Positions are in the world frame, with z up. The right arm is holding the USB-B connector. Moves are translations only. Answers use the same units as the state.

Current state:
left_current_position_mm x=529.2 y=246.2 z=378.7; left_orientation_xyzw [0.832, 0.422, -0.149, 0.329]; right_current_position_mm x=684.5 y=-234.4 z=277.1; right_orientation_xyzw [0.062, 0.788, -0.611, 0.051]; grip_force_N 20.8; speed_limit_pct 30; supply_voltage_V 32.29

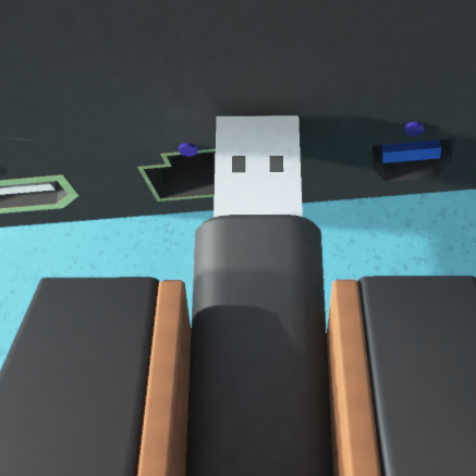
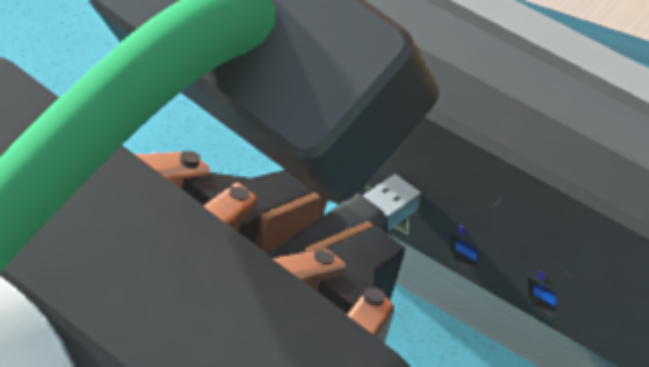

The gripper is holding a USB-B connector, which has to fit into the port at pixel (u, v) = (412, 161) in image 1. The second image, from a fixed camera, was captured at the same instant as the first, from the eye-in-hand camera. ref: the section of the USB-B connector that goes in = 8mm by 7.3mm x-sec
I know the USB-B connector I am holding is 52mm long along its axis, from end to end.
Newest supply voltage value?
32.29 V
